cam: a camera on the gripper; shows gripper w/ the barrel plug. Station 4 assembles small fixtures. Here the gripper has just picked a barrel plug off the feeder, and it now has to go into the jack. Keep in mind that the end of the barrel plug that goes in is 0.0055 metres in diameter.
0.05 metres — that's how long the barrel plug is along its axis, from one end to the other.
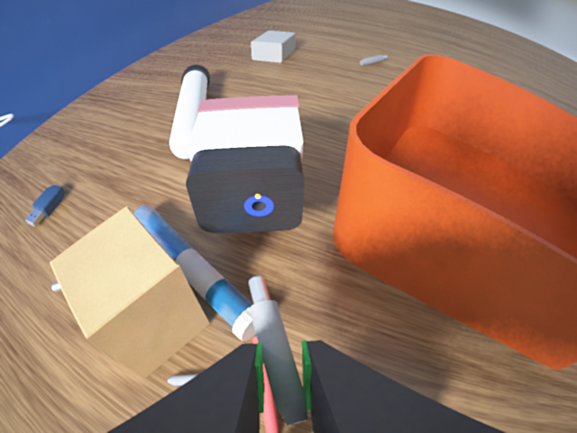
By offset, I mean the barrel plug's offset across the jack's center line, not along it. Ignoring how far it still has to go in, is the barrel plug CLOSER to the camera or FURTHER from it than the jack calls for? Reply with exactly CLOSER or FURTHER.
FURTHER
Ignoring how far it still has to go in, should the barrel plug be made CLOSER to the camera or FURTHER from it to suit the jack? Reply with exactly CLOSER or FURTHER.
CLOSER
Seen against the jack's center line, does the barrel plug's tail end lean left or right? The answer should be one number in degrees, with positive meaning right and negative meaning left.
13
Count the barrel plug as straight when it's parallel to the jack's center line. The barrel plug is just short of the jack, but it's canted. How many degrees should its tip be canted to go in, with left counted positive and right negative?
-13°
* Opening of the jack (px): (258, 206)
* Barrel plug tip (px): (255, 278)
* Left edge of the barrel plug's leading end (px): (250, 279)
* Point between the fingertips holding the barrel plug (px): (282, 364)
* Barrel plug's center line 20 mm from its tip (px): (270, 332)
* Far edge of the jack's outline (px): (258, 211)
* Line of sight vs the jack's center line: 47°
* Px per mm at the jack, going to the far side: 1.7
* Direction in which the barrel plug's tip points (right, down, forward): [-0.27, -0.73, 0.62]
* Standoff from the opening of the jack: 33 mm
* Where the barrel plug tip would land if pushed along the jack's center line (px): (256, 207)
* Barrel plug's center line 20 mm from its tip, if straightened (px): (256, 333)
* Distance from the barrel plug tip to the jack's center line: 1 mm
